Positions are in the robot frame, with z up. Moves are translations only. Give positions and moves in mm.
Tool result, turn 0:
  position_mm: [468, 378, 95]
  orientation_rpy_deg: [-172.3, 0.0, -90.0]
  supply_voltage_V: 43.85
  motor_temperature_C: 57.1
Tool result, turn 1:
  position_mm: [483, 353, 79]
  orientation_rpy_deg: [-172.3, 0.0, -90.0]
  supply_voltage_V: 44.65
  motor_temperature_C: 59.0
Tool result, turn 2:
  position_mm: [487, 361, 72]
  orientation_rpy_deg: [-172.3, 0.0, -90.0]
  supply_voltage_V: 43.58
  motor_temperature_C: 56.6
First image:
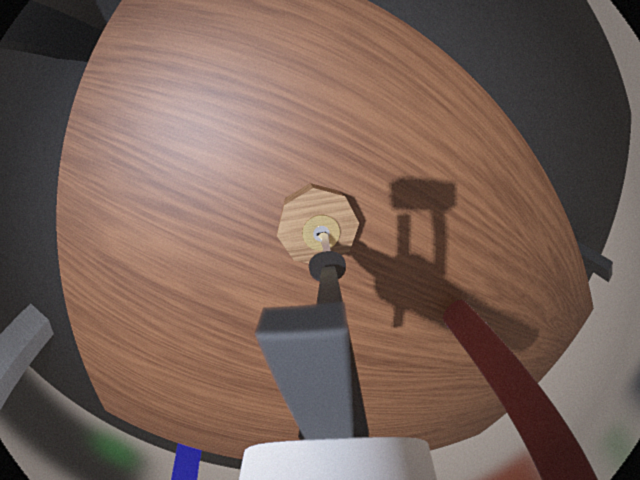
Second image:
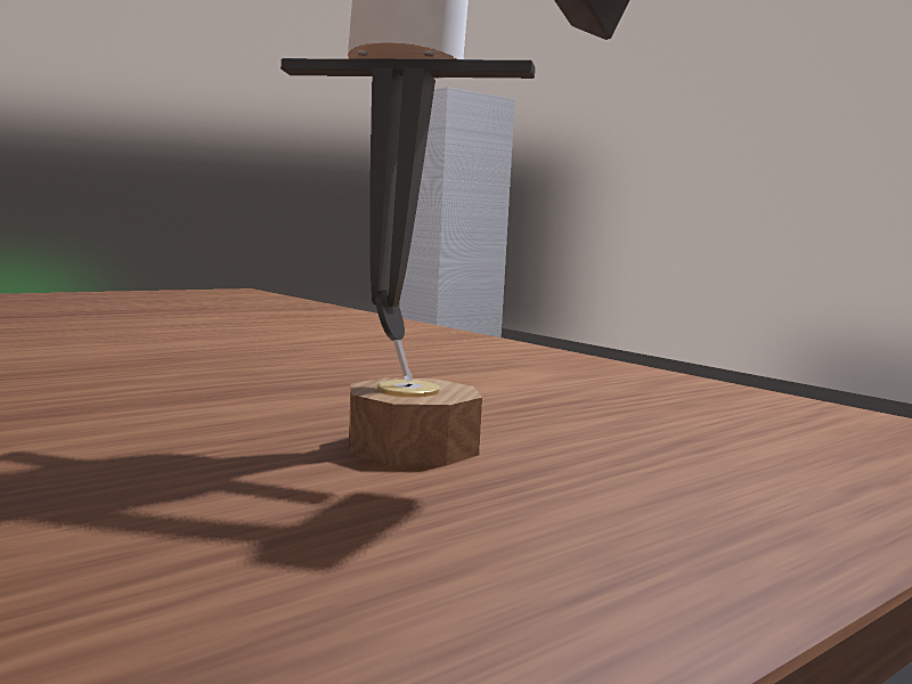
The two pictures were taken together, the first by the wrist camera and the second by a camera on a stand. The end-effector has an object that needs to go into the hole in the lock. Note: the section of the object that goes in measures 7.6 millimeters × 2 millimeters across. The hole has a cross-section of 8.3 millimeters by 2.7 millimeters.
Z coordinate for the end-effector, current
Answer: 72 mm

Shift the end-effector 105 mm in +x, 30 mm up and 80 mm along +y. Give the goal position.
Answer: [592, 441, 102]
